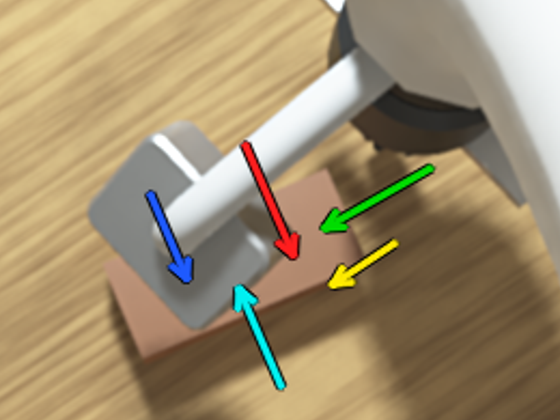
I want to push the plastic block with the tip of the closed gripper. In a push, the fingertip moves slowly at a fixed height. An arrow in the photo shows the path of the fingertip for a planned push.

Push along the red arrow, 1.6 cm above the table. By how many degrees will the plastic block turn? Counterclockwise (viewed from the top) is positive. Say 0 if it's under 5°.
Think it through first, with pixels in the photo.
The push goes from (245, 145) to (293, 255).
In the photo, it goes mostly down.
The center of mass is at (233, 269).
The push's line passes right of the center of mass.
Pushing down, right of the center of mass, turns it clockwise.
Answer: -30
